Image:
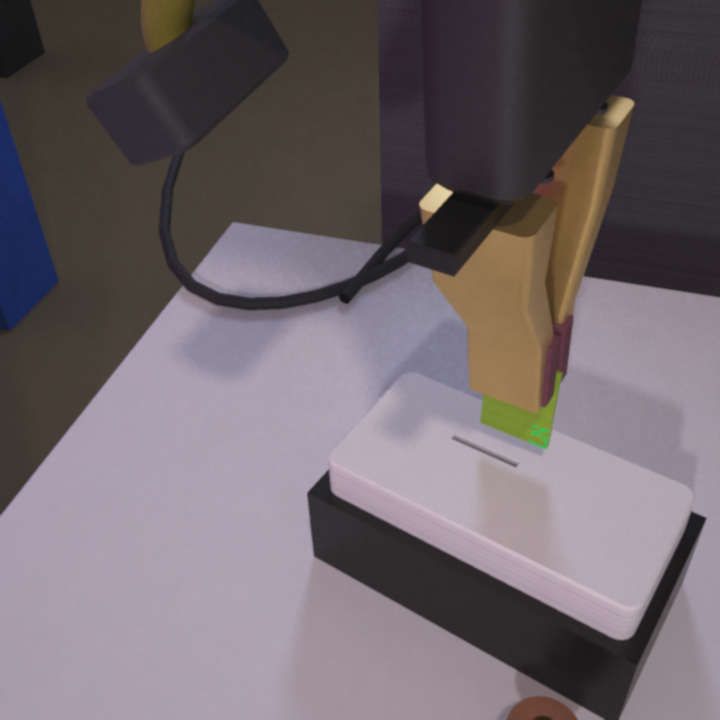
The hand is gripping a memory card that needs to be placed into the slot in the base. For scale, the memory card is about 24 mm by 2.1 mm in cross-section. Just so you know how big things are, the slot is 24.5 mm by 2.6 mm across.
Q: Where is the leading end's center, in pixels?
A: (513, 434)

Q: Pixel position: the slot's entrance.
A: (484, 449)

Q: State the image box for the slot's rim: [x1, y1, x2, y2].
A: [451, 433, 519, 466]

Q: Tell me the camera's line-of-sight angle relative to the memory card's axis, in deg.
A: 46

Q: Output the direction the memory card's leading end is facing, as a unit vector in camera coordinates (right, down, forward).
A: [0.01, 0.77, 0.64]

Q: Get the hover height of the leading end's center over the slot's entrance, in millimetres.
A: 6.7

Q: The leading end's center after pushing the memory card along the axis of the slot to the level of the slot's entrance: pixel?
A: (512, 448)

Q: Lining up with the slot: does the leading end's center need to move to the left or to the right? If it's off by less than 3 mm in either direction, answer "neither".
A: Left

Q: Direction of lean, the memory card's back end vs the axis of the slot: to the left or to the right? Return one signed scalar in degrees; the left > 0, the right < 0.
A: -1

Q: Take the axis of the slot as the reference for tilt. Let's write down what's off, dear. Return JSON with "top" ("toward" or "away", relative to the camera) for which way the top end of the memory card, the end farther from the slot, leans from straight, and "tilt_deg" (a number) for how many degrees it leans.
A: {"top": "away", "tilt_deg": 2}

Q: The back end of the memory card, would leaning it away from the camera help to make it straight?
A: No

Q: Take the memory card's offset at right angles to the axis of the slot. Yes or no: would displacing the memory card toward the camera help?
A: Yes

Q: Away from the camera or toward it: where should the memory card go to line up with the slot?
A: Toward it

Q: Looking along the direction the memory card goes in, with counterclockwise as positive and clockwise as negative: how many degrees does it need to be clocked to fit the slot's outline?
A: -2°
